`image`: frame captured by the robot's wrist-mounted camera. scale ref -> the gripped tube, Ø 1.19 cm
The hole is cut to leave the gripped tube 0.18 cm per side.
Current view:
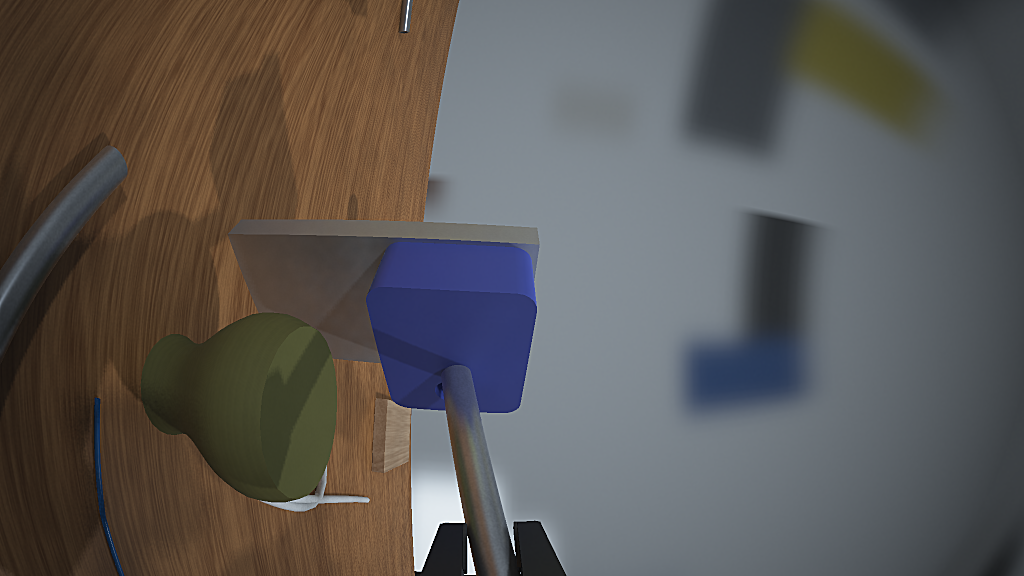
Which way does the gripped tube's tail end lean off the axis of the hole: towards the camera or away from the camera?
Towards
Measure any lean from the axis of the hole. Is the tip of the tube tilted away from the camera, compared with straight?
Yes
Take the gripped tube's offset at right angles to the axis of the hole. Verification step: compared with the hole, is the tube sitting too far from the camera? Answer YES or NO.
NO
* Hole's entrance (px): (453, 391)
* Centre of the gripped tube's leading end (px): (456, 375)
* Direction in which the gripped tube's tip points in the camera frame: [-0.24, -0.56, 0.79]
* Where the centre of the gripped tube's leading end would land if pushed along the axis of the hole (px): (456, 372)
